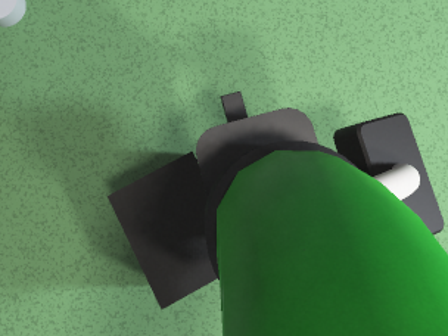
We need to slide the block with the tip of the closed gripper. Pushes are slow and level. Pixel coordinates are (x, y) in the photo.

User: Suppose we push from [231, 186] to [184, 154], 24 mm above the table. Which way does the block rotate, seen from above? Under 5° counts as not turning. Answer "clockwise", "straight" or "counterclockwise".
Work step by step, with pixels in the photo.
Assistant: In the photo, it goes mostly left.
The center of mass is at [179, 222].
The push's line passes above the center of mass.
Pushing left, above the center of mass, turns it counterclockwise.
Answer: counterclockwise
